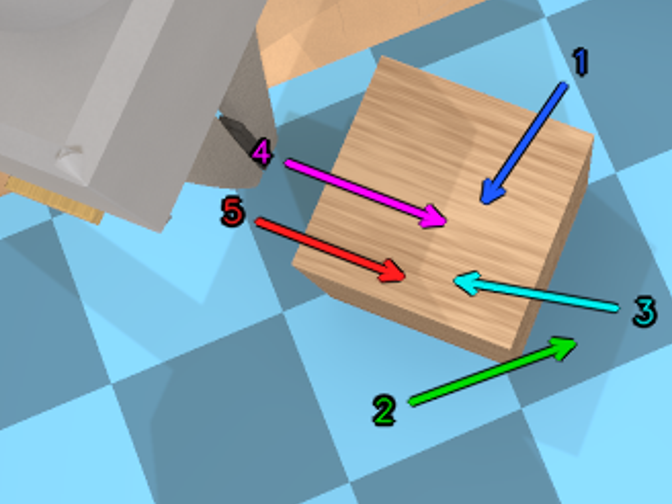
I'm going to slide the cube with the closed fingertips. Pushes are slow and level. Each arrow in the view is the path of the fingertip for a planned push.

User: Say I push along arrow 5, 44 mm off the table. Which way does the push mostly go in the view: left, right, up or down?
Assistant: right

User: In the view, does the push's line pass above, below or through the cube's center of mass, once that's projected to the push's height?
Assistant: Below it

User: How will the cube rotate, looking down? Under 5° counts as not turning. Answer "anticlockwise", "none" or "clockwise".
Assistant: anticlockwise
